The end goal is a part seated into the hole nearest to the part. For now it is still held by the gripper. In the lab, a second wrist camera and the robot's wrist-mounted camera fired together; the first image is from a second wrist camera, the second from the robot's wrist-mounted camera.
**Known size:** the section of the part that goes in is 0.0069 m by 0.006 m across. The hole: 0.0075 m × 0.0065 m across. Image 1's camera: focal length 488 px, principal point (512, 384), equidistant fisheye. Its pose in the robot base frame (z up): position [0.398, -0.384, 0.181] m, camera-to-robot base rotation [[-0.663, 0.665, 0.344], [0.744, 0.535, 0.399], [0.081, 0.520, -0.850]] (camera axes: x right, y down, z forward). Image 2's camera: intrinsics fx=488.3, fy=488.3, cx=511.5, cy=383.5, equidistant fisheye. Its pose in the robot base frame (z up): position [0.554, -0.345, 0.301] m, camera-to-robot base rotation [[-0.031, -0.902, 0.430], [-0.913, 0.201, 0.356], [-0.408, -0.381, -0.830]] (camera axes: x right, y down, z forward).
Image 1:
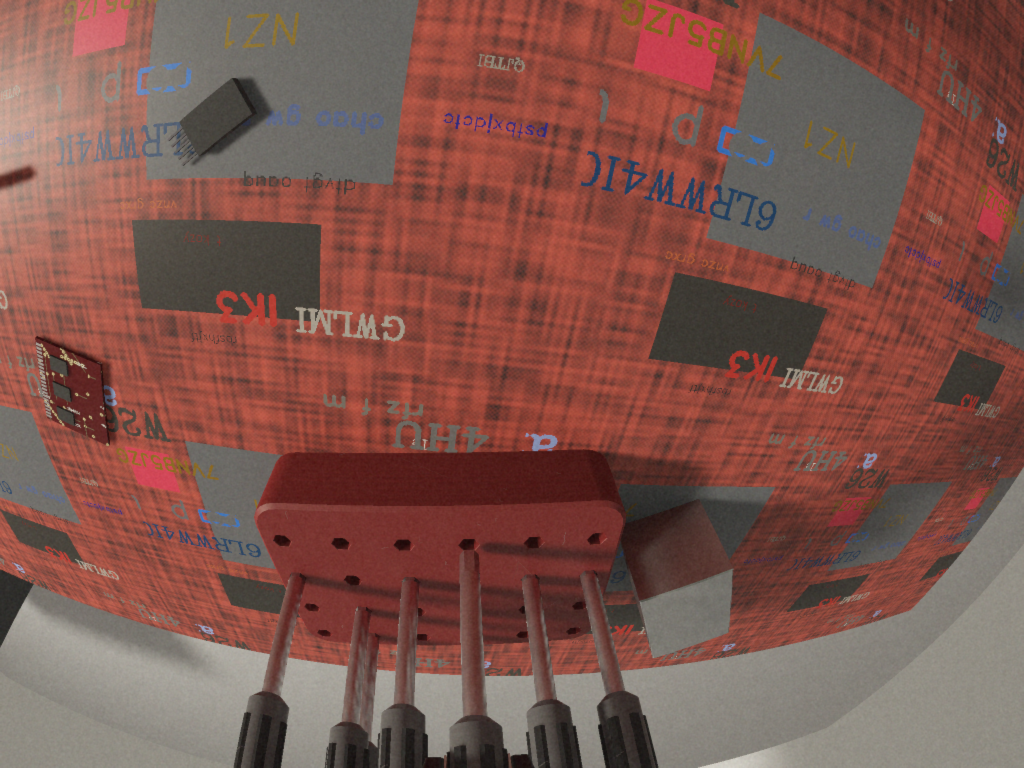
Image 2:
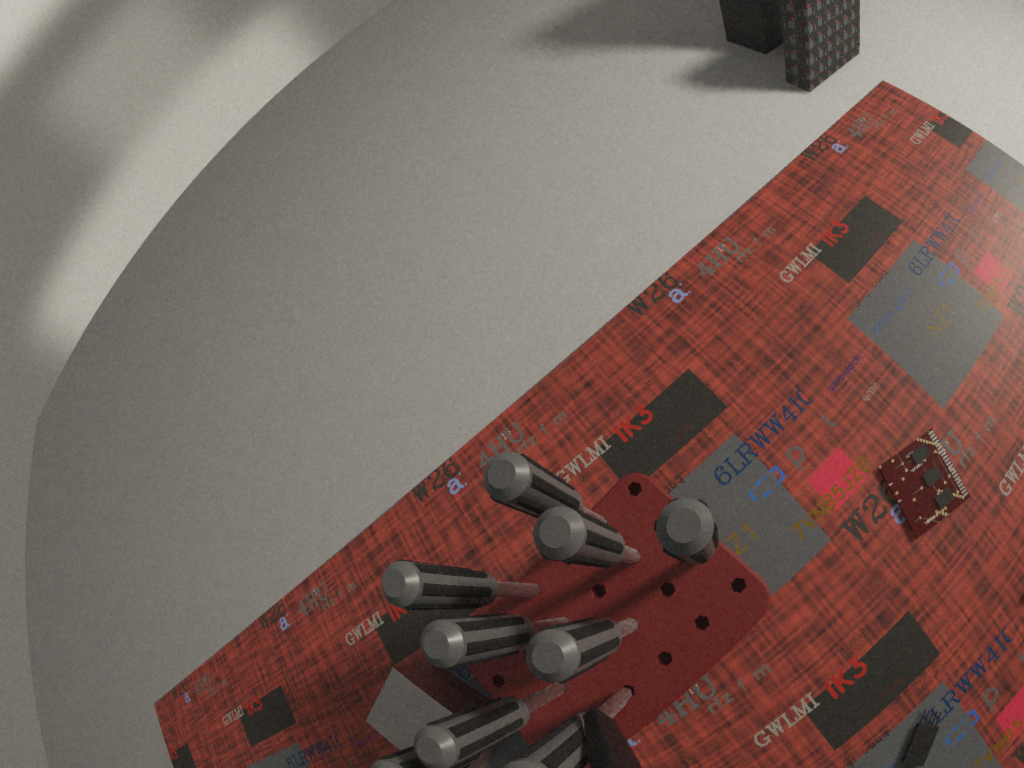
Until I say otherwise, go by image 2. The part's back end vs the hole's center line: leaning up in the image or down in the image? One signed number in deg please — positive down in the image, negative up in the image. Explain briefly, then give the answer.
Leading end at (625, 693)
50 mm back along its center line: (598, 720)
If it were straight, that would be at (598, 720)
The difference has a component of 0.0 px down in the image
At about 2.45 px/mm, that's 0.0 / 2.45 = 0.0 mm
Its back end leans asin(0.0 / 50) = 0° that way
So: 0
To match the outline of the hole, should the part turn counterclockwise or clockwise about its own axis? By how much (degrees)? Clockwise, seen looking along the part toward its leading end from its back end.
0 degrees
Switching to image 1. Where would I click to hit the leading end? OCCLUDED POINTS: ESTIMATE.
(469, 554)
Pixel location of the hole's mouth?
(469, 545)
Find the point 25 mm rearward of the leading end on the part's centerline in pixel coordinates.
(470, 612)
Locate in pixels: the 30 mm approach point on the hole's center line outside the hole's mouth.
(471, 614)
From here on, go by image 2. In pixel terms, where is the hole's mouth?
(627, 691)
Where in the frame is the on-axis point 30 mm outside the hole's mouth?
(612, 706)
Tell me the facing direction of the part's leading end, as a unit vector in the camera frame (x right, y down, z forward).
[0.41, 0.38, 0.83]
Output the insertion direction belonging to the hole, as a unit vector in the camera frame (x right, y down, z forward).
[0.41, 0.38, 0.83]
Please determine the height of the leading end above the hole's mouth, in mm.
4.3
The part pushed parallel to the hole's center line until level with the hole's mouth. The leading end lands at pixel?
(627, 691)
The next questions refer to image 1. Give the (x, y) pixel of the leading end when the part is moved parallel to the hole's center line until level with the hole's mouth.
(468, 545)
